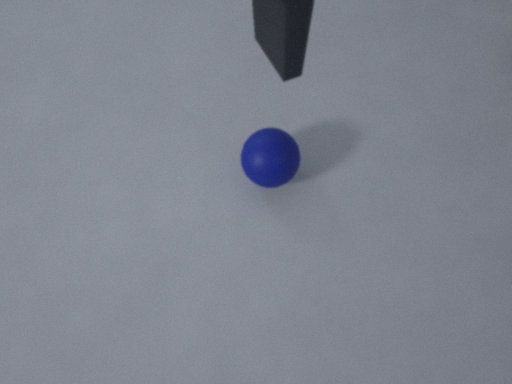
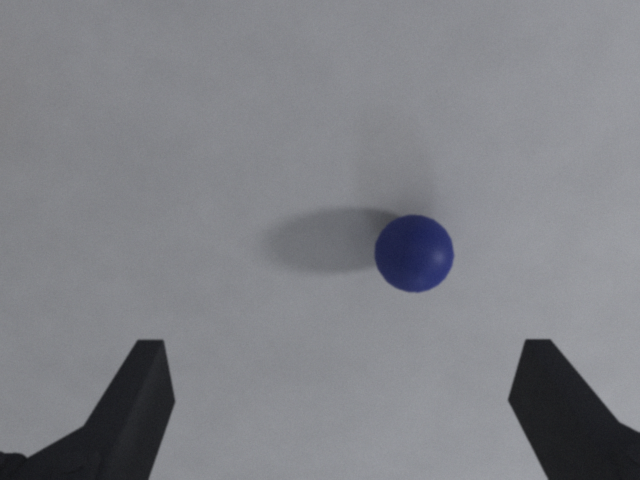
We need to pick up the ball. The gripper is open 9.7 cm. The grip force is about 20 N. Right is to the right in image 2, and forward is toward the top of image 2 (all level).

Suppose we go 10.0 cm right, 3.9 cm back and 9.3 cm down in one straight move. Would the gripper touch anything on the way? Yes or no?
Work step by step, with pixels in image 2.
Path of the gripper's tip: (344, 371) to (526, 294)
Height above the table: 11.8 cm to 2.5 cm
After 12.3 cm, a finger hits the ball at (413, 280).
Answer: Yes
